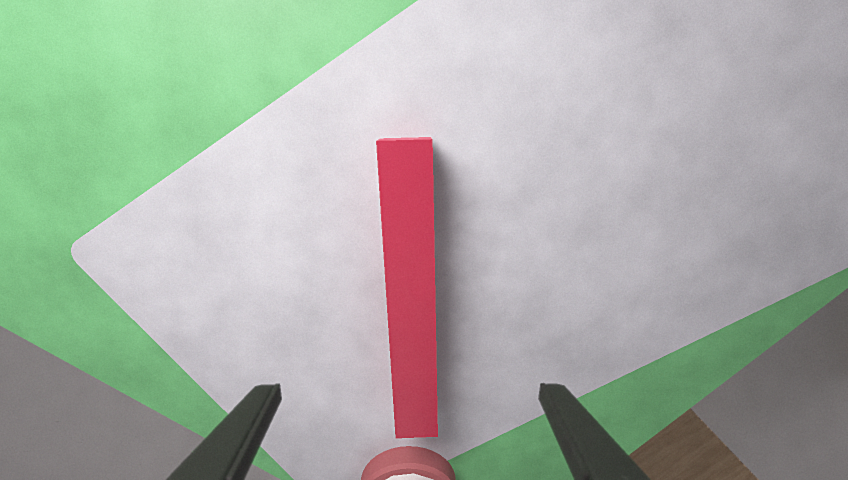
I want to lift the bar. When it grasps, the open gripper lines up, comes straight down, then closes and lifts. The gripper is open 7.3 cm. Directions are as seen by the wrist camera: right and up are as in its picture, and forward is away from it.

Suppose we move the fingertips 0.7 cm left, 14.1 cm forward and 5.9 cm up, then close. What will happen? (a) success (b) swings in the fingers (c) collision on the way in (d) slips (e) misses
a

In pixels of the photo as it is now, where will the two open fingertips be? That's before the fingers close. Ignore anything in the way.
(354, 215) and (462, 216)

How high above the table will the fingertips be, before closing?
1.8 cm

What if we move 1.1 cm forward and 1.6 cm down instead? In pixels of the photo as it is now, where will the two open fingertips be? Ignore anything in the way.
(295, 429) and (528, 427)

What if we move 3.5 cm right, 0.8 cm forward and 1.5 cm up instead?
(406, 329) and (644, 329)
